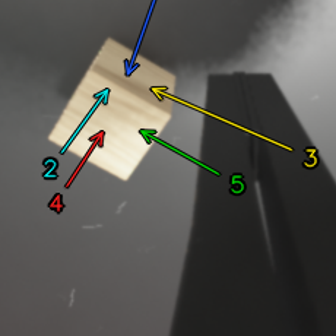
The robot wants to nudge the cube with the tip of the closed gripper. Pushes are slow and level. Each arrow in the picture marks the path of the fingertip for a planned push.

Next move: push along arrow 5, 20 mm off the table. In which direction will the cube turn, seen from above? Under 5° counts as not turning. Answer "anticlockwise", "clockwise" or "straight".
straight
